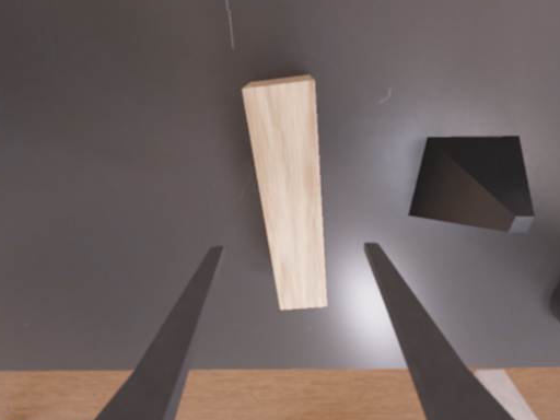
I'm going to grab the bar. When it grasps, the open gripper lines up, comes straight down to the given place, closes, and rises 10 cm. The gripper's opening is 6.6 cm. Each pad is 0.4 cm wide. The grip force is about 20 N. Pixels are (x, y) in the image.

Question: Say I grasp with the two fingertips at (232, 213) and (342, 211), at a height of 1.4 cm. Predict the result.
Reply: It's held firmly, and lifts cleanly.
